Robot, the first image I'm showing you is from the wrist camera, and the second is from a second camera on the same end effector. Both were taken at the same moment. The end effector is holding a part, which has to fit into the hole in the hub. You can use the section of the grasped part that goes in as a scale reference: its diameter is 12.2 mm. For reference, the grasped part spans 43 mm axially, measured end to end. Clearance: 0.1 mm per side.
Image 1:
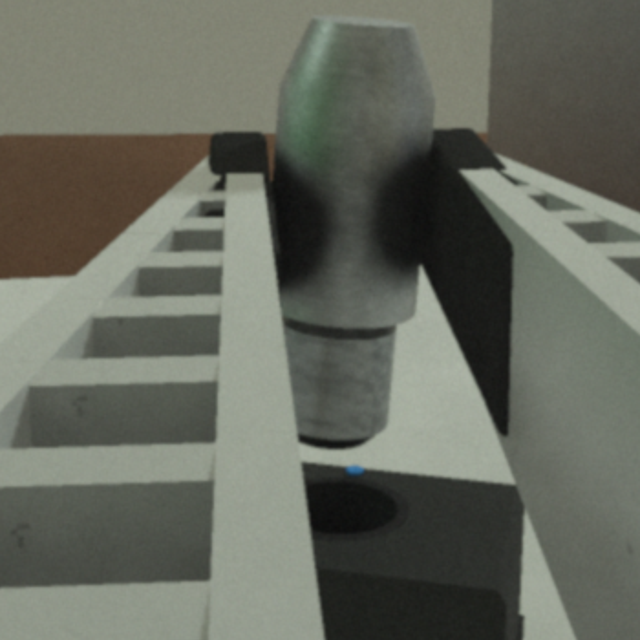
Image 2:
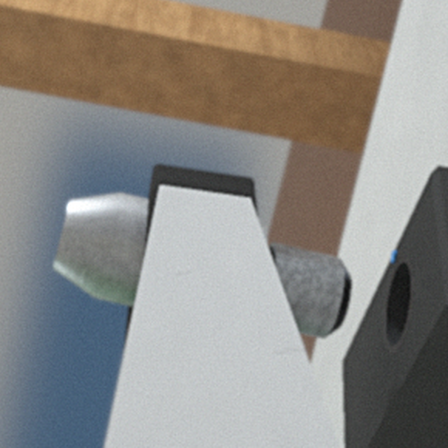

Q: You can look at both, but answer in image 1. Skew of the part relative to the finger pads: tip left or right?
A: Left
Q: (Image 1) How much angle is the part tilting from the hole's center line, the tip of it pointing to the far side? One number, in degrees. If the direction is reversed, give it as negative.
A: -1
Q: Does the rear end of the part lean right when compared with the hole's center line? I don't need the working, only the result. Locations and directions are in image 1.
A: Yes
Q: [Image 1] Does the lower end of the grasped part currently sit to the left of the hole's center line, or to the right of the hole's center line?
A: Left
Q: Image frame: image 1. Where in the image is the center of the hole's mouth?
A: (338, 507)
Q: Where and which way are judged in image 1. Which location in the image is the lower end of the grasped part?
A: (328, 433)
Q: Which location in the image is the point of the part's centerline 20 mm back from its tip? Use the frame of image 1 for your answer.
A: (344, 247)
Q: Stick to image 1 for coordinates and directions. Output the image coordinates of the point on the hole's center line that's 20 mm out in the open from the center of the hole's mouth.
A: (342, 325)
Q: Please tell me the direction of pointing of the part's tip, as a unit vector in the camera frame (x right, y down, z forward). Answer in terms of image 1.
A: [-0.08, 0.98, 0.16]
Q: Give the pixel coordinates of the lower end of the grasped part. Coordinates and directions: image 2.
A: (342, 300)
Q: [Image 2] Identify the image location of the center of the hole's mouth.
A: (398, 303)
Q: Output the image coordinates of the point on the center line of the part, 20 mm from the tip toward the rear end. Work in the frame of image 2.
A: (213, 270)
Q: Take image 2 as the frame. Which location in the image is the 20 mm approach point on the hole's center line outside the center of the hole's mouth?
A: (267, 280)
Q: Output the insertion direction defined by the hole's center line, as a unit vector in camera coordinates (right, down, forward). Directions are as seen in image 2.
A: [0.98, 0.18, 0.05]
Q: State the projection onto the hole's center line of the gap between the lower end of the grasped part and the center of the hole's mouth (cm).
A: 0.83
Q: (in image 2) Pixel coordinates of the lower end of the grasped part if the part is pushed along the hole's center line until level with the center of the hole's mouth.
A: (396, 310)
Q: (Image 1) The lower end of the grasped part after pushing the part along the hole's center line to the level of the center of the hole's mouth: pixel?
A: (327, 507)
